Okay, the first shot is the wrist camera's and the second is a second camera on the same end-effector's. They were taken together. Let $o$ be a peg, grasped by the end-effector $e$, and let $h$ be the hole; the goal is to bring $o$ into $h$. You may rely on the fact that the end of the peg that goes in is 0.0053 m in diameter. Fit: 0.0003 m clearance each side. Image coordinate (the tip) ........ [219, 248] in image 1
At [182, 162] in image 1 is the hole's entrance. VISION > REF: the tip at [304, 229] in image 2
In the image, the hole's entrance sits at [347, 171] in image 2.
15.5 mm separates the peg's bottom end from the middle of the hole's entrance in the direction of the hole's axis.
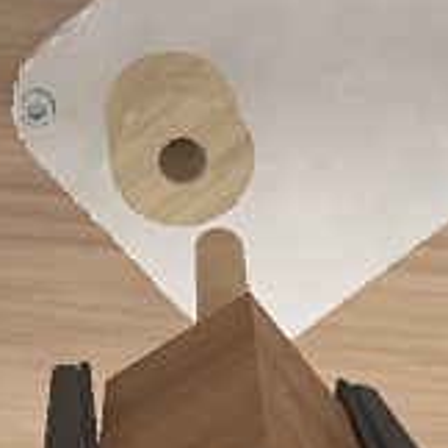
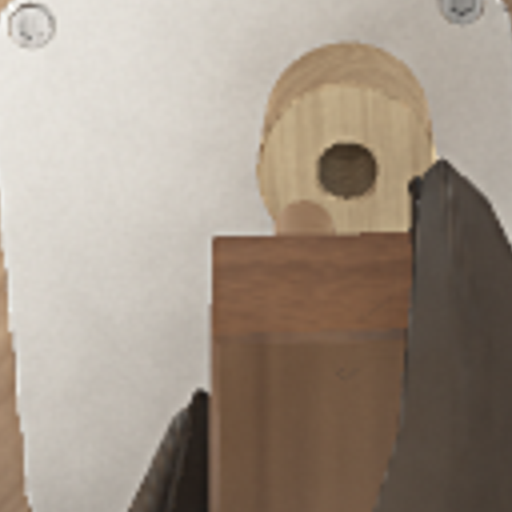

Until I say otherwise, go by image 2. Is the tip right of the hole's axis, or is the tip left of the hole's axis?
left

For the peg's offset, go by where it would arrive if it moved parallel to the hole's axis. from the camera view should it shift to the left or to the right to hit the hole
to the right

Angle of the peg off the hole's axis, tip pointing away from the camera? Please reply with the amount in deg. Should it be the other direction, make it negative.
+5

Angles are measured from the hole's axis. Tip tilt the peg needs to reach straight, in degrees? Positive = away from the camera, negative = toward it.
-5°
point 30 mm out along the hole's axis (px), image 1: [218, 295]
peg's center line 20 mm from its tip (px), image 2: [316, 306]
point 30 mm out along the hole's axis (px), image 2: [346, 298]
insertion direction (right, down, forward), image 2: [-0.02, -0.17, 0.99]
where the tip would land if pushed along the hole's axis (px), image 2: [308, 170]
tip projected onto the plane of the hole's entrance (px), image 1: [200, 185]
